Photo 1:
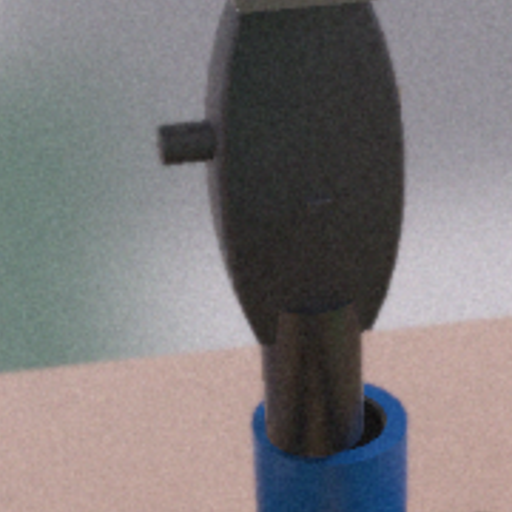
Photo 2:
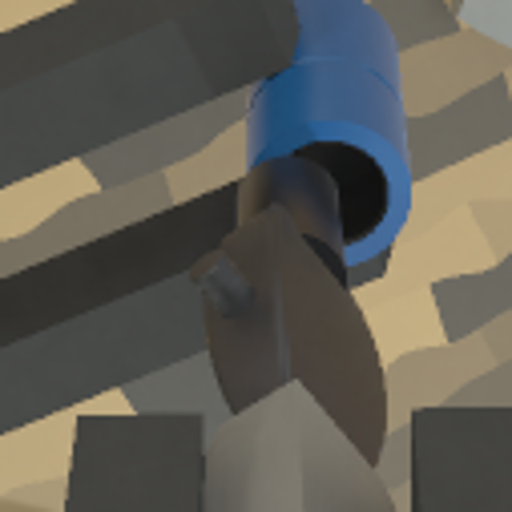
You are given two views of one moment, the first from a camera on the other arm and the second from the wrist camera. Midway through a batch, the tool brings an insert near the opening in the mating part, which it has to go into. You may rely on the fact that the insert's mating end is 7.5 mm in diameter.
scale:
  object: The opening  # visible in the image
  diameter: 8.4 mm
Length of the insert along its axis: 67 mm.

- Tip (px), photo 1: (314,431)
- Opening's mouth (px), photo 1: (329,419)
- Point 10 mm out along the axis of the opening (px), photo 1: (326,307)
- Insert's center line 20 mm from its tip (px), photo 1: (305,187)
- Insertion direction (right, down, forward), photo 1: [-0.01, 0.80, 0.60]
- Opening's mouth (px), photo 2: (328,195)
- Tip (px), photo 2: (287,200)
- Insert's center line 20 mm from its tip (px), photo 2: (295,339)
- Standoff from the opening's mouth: 1 mm
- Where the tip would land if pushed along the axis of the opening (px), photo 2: (287,194)
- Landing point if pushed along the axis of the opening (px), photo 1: (315,440)
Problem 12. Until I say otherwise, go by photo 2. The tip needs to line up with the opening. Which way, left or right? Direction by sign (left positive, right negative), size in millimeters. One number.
-3
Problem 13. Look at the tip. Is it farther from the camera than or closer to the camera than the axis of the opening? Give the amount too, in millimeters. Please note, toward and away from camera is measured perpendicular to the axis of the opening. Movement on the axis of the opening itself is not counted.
0 mm
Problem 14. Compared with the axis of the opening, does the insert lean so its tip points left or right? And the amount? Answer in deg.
1 degree left
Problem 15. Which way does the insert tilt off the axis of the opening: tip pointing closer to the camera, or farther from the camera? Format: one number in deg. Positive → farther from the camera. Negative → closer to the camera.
1
